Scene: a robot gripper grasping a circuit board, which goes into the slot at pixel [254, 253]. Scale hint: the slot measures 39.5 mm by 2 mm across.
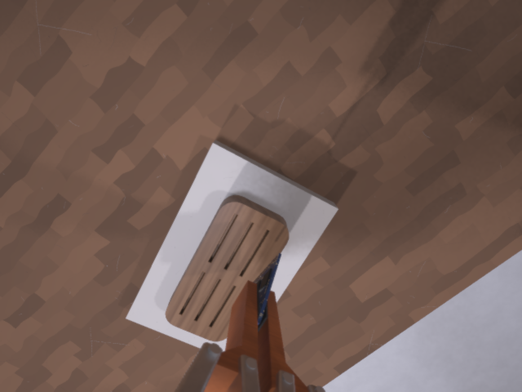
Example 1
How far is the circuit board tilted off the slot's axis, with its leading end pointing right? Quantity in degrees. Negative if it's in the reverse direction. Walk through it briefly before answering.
Leading end at [265, 269]
10 mm back along its center line: [261, 282]
If it were straight, that would be at [266, 278]
The difference has a component of 5.3 px left
At about 1.71 px/mm, that's 5.3 / 1.71 = 3.1 mm
Its rear end leans asin(3.1 / 10) = 18° that way, so its leading end points right
=> 18

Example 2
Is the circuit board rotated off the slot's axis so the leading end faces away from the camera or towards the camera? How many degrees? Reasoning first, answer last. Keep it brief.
Leading end at [265, 269]
10 mm back along its center line: [261, 282]
If it were straight, that would be at [266, 278]
The difference has a component of 4.8 px away from the camera
At about 1.48 px/mm, that's 4.8 / 1.48 = 3.2 mm
Its rear end leans asin(3.2 / 10) = 19° that way, so its leading end points towards the camera
=> 19° towards

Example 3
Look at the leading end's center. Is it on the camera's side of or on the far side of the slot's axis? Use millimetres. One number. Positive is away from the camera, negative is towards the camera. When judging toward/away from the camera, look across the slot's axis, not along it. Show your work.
Leading end at [265, 269], slot at [254, 253]
Gap along the axis ≈ 21.5 mm
Pushed straight in, it lands at [264, 252]
Its miss has a component of 1.2 px towards the camera
Scale that way ≈ 1.32 px/mm
Offset = 1.2 / 1.32 = 0.9 mm
=> -0.9

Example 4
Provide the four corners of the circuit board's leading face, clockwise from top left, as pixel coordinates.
[279, 252], [281, 254], [254, 284], [251, 282]

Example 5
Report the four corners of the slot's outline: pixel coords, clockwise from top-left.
[266, 229], [269, 230], [241, 276], [239, 275]

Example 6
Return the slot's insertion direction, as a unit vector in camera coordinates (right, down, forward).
[-0.02, -0.32, 0.95]

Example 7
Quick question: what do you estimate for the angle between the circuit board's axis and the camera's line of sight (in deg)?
53

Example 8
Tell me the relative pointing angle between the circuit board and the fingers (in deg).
27

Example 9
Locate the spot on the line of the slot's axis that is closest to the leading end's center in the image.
[254, 271]
